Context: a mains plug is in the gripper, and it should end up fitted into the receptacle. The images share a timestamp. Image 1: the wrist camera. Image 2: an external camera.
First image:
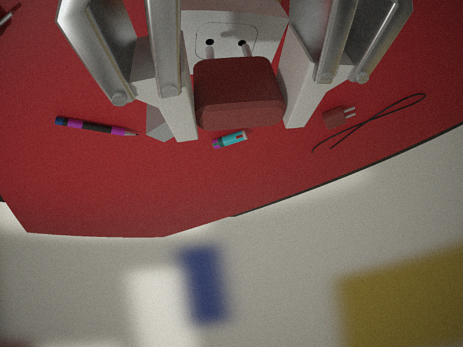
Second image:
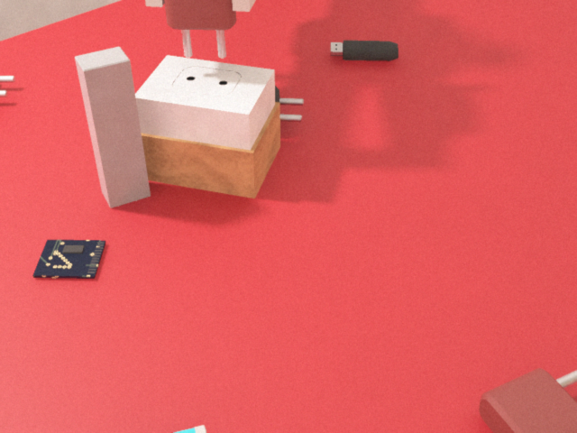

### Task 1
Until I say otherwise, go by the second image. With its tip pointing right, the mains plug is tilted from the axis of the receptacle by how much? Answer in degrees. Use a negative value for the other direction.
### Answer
1

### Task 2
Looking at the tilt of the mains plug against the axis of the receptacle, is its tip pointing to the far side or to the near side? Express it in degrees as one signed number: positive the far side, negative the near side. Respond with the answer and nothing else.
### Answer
-4

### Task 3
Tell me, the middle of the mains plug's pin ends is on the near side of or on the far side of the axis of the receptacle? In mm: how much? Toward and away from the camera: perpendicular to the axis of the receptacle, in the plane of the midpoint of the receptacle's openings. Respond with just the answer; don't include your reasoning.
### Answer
far side, 5.8 mm

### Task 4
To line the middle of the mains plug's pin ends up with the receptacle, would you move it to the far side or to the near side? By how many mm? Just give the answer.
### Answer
near side, 5.8 mm

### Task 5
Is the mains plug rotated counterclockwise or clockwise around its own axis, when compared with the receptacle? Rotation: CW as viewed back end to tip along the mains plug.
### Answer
counterclockwise

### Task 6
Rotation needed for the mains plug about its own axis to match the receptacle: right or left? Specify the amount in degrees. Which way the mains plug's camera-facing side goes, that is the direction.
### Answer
left, 9°
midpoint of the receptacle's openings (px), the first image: (226, 42)
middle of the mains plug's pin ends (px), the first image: (227, 47)
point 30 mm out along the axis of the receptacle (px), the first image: (234, 77)
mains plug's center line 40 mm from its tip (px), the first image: (238, 101)
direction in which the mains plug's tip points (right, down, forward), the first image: [-0.11, -0.91, 0.39]
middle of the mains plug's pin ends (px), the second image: (205, 56)
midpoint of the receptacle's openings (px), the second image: (206, 80)
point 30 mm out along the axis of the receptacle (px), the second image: (202, 30)
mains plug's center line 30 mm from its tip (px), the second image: (200, 3)
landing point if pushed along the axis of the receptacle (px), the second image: (207, 75)
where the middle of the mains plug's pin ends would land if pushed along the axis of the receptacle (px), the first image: (224, 34)

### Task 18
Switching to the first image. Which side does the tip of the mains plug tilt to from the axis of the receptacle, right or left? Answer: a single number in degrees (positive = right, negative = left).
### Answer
1

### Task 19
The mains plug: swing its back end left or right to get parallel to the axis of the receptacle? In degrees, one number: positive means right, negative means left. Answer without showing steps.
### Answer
1
